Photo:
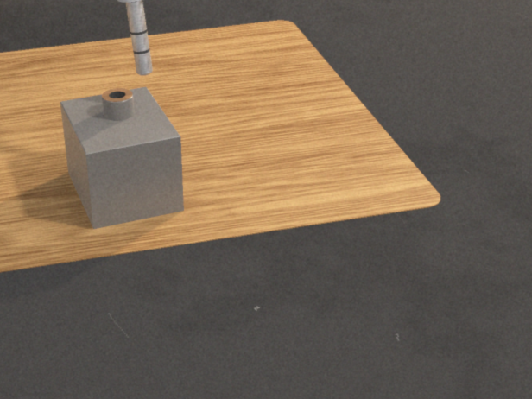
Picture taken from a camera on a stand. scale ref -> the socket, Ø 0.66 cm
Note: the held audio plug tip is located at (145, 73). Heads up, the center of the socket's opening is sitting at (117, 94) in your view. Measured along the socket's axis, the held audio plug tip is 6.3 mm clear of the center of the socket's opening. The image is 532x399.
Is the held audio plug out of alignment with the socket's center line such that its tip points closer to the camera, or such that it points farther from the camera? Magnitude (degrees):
closer, 6°
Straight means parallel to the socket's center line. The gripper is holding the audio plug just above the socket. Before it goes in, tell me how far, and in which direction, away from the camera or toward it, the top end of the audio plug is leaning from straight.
6 degrees, away from the camera
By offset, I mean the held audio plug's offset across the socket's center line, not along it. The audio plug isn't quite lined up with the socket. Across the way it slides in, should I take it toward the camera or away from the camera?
toward
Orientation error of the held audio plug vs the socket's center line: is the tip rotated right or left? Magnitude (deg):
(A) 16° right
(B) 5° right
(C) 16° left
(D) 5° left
B
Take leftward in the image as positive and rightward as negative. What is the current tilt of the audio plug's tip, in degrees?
-5°
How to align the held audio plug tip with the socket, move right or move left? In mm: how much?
left, 11.2 mm
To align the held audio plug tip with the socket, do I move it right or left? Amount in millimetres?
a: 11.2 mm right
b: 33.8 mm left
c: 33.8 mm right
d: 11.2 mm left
d
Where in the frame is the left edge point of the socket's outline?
(108, 95)
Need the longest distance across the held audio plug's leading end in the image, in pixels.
11 px
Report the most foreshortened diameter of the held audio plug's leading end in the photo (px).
4 px
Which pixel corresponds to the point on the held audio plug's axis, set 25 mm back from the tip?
(135, 10)
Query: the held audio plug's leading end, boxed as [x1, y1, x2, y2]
[139, 71, 150, 75]
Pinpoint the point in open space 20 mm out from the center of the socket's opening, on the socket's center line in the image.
(113, 46)
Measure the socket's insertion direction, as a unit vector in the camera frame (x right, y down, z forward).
[0.04, 0.84, 0.54]
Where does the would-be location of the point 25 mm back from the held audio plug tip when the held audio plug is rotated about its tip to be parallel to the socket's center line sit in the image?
(141, 12)
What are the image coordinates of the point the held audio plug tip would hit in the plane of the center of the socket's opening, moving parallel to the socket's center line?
(145, 88)
